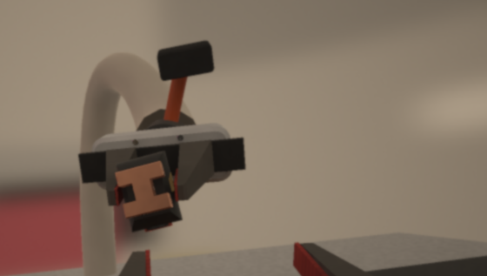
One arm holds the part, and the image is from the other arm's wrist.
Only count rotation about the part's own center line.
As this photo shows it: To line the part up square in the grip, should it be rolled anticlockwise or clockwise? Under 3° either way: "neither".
Clockwise
